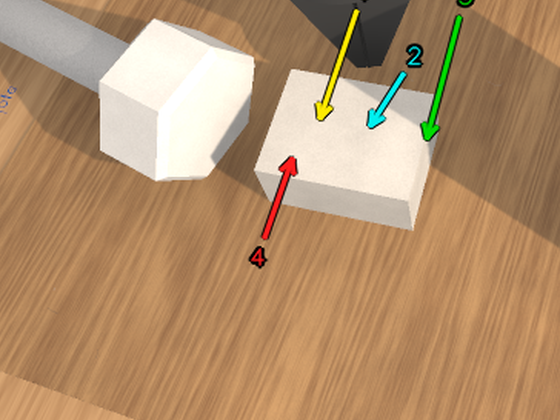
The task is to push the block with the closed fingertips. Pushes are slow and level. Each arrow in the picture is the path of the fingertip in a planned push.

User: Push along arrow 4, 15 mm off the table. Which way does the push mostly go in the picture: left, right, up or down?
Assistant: up

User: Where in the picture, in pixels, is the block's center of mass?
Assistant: (351, 149)

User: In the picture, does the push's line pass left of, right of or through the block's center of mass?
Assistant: Left of it

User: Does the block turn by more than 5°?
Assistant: Yes
